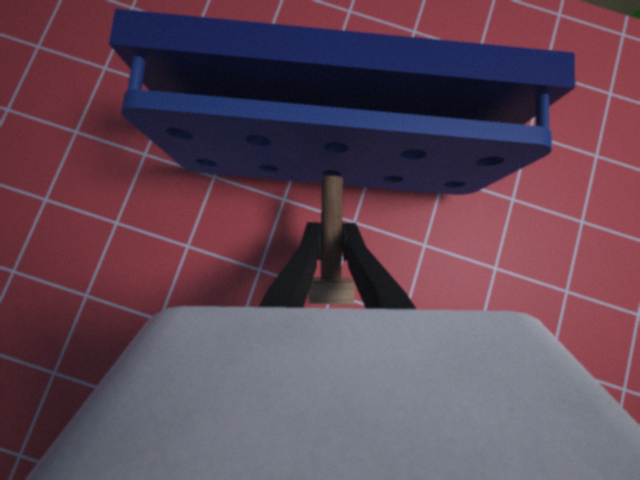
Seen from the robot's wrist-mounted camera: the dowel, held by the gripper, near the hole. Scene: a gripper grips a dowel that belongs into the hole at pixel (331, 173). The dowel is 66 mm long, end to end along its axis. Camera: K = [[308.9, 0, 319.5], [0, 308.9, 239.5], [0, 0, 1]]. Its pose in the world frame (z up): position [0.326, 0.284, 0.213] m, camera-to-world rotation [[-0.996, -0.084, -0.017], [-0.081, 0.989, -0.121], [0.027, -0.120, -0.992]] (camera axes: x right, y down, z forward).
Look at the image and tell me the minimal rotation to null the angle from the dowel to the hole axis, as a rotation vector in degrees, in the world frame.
[5, 0, -4]
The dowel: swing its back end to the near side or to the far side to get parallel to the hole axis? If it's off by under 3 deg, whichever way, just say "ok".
near side
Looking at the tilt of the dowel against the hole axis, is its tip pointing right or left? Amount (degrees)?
left, 4 deg
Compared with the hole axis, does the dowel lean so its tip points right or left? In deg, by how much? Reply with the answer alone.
left, 4 deg
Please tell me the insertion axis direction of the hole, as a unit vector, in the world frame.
[0.00, -1.00, 0.00]
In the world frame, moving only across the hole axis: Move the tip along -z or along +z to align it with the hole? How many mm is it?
-z, 18.2 mm
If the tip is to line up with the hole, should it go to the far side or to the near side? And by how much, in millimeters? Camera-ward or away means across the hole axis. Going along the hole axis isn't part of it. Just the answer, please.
far side, 18.1 mm
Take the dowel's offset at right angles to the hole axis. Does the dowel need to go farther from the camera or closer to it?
Farther from the camera, by 18.1 mm.
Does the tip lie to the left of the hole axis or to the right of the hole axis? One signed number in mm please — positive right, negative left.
0.8
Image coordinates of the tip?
(332, 178)
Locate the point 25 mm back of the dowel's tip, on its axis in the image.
(331, 224)
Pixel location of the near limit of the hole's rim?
(331, 170)
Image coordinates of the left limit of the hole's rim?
(321, 172)
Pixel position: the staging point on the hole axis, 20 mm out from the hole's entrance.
(328, 205)
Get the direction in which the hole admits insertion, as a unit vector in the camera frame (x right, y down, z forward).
[0.08, -0.99, 0.12]
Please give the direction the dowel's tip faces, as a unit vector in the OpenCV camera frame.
[0.01, -1.00, 0.03]
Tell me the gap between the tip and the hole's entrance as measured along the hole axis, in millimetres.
9.0 mm
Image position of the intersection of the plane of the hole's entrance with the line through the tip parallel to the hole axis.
(333, 162)
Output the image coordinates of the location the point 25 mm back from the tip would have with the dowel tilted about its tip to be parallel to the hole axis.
(328, 223)
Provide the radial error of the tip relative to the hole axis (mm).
18.2 mm
